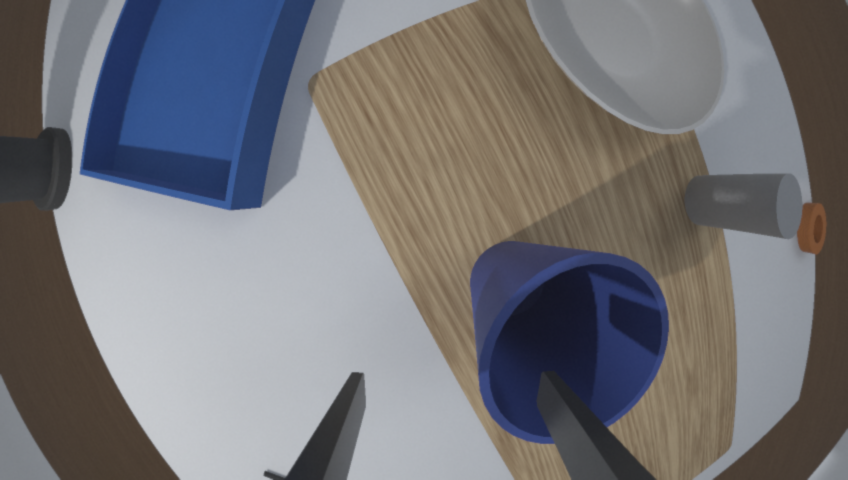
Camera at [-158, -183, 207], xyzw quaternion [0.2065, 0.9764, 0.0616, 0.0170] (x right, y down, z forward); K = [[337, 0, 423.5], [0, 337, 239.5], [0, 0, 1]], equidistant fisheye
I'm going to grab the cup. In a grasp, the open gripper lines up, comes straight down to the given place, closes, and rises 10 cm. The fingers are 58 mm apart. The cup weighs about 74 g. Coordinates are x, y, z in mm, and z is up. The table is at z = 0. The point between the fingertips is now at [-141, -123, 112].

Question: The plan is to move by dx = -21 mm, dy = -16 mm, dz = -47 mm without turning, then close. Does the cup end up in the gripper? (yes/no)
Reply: yes

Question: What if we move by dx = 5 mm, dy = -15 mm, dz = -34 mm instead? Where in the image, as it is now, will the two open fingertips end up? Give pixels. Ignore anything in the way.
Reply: [350, 318] and [491, 321]

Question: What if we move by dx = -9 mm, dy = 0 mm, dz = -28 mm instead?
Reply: [396, 344] and [538, 342]
